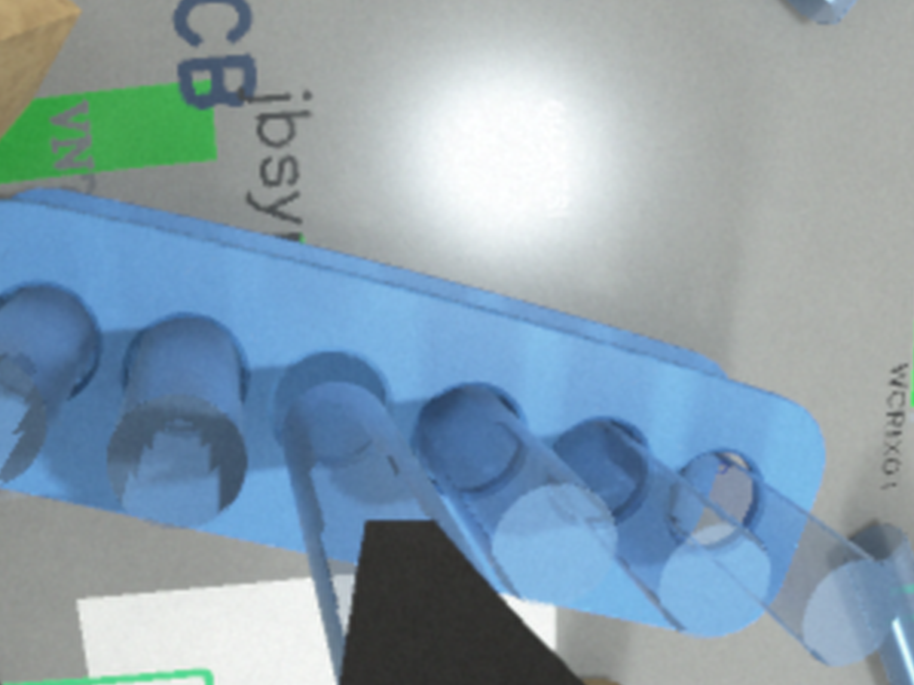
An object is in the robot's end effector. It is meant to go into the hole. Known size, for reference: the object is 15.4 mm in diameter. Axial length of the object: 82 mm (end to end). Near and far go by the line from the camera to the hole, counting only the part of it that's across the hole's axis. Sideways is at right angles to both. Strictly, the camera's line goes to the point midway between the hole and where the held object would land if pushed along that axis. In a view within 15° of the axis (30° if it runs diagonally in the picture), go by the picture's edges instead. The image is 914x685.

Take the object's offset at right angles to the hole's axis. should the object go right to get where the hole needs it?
yes
